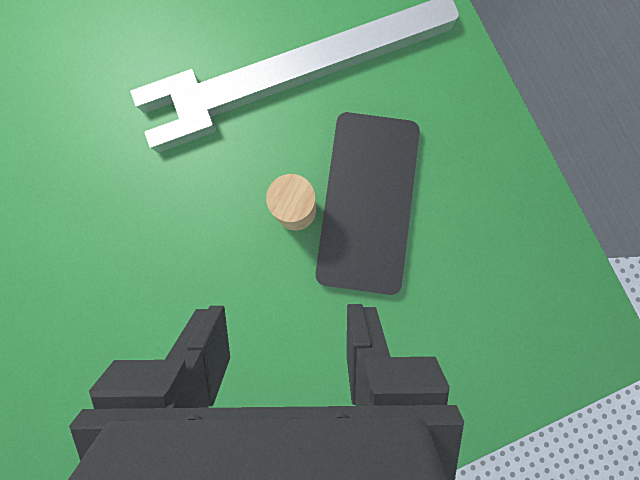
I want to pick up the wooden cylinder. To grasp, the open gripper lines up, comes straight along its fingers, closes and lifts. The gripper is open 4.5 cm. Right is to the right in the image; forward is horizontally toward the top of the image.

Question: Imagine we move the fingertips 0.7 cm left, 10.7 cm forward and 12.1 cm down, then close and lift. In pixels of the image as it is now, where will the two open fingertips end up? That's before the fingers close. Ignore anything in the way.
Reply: (263, 158) and (324, 157)

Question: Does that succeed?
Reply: No

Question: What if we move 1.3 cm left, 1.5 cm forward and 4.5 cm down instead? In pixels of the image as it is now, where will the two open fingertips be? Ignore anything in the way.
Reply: (225, 287) and (314, 286)

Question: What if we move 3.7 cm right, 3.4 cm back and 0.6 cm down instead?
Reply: (325, 420) and (441, 418)

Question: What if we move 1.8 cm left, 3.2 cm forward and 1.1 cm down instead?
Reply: (193, 248) and (301, 247)

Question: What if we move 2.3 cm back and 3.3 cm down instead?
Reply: (245, 371) and (341, 369)
